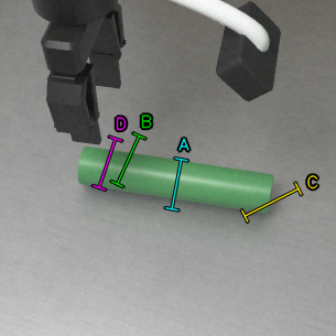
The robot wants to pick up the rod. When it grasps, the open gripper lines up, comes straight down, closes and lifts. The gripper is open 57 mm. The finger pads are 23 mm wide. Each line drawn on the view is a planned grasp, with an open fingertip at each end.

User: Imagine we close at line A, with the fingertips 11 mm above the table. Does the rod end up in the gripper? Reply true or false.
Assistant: true
